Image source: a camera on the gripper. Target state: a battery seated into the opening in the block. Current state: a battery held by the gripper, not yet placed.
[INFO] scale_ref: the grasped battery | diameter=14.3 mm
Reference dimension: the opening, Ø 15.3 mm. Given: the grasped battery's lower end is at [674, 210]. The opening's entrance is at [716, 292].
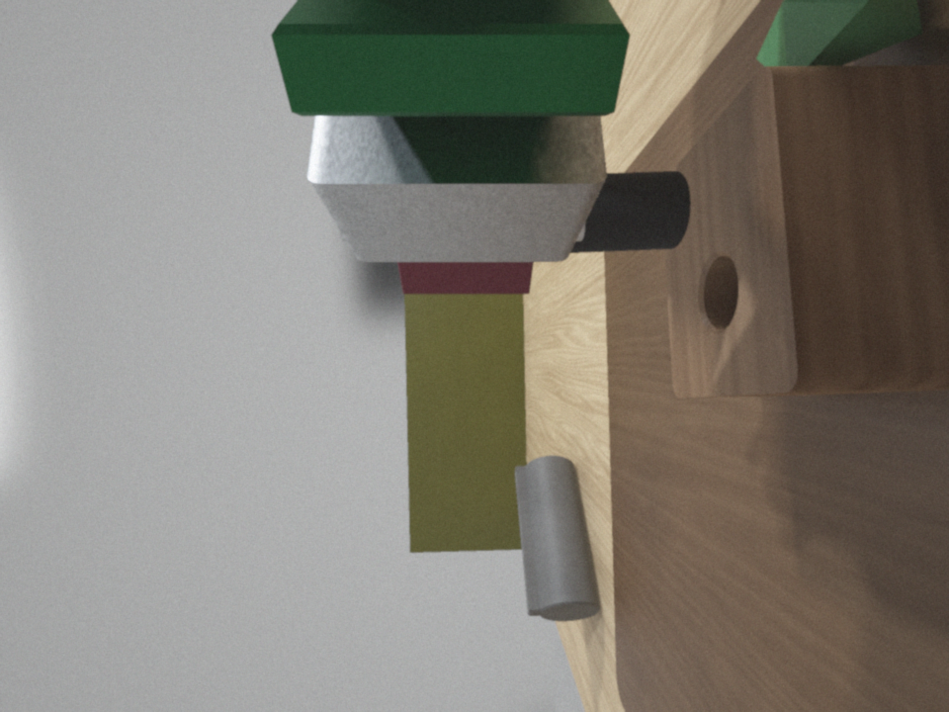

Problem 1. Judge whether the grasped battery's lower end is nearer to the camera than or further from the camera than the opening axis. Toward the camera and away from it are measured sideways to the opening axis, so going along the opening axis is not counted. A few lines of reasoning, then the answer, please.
Tip at [674, 210], opening at [716, 292]
Gap along the axis ≈ 12.5 mm
Pushed straight in, it lands at [739, 209]
Its miss has a component of 16.3 px nearer to the camera
Scale that way ≈ 2.56 px/mm
Offset = 16.3 / 2.56 = 6.4 mm
Final answer: nearer
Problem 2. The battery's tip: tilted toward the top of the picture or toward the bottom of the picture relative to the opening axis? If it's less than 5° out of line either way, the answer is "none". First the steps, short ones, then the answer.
Tip at [674, 210]
10 mm back along its center line: [622, 212]
If it were straight, that would be at [622, 211]
The difference has a component of 1.3 px toward the bottom of the picture
At about 5.47 px/mm, that's 1.3 / 5.47 = 0.2 mm
Its tail end leans asin(0.2 / 10) = 1° that way, so its tip points toward the top of the picture
Final answer: none
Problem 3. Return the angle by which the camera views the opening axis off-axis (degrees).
63°
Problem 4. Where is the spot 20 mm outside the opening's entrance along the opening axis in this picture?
[621, 294]
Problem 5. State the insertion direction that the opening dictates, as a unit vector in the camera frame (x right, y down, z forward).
[1.00, -0.02, 0.02]
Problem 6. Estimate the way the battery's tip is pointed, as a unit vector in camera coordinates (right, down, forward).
[1.00, -0.05, 0.05]
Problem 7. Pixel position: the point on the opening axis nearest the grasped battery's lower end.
[657, 294]
